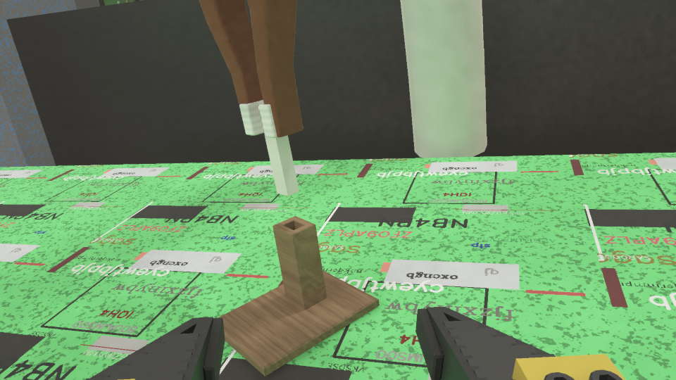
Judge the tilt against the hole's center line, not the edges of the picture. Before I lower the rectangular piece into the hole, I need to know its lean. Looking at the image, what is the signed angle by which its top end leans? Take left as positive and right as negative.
2.2°

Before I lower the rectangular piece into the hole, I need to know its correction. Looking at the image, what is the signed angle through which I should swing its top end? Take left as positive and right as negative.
-2.2°
